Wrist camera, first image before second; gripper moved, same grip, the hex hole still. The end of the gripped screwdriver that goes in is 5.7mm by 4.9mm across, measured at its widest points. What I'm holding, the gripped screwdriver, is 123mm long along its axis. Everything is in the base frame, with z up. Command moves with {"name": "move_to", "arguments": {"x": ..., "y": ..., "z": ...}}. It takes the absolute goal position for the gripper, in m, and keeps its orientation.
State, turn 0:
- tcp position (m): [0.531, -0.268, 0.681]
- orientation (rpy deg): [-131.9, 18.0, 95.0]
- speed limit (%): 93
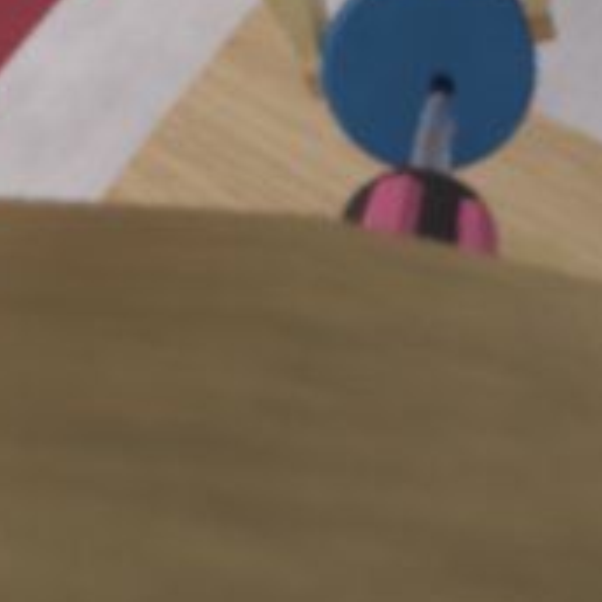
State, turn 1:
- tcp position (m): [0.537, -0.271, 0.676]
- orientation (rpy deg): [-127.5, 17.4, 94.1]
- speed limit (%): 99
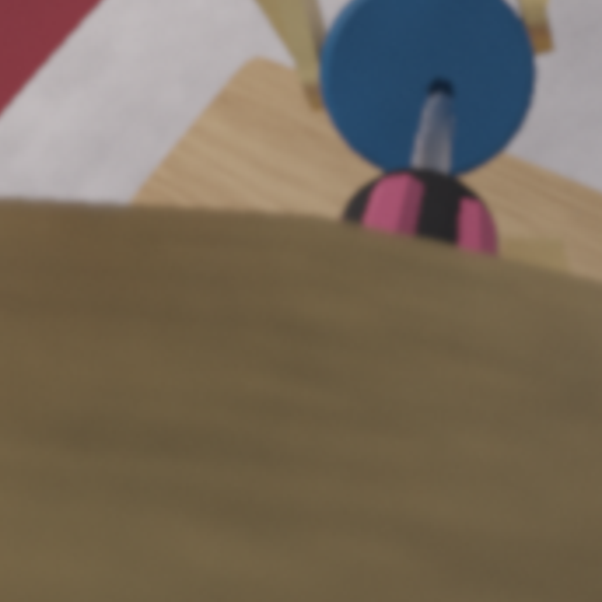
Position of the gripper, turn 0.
[0.531, -0.268, 0.681]

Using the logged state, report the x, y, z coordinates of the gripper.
[0.537, -0.271, 0.676]
